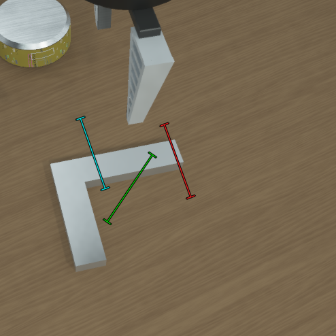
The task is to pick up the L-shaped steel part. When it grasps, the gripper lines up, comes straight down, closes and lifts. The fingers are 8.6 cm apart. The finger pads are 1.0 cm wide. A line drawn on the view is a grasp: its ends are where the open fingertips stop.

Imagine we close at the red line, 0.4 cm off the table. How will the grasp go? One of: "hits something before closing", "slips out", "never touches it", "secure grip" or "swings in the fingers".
swings in the fingers
